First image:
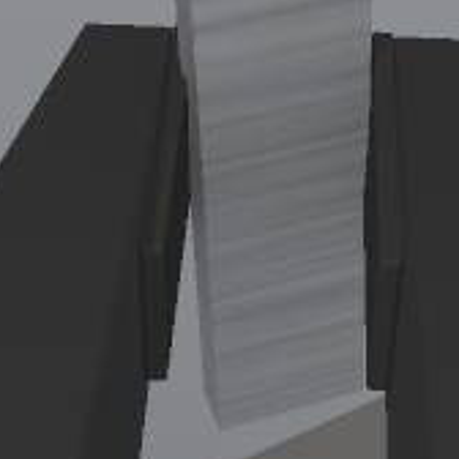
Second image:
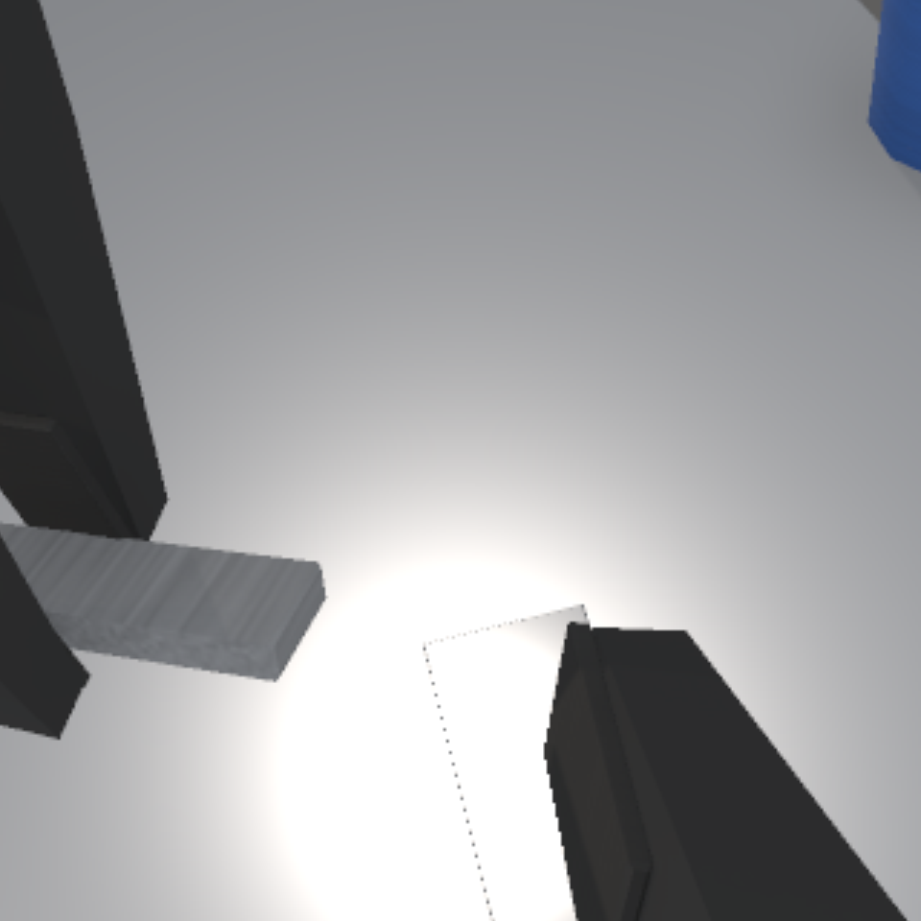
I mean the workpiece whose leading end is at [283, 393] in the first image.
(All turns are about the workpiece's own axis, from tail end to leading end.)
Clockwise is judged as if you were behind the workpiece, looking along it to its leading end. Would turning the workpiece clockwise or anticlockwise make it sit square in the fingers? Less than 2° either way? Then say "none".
Clockwise
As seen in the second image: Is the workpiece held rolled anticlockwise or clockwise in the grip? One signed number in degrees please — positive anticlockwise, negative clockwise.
-21
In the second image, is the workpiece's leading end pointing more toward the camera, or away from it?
Toward
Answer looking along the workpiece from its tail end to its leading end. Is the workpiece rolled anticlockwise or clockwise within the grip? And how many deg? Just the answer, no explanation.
Anticlockwise, 21°
